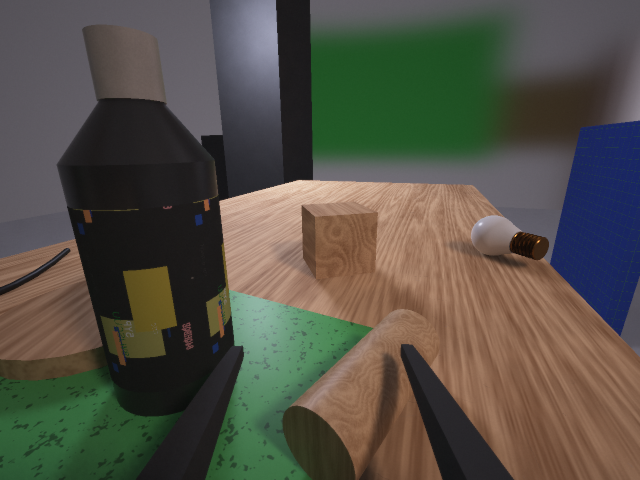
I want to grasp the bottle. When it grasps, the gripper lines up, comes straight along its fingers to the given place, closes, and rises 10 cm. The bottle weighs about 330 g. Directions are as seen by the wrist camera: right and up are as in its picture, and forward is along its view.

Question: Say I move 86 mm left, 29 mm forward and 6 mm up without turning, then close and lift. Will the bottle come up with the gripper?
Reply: Yes.
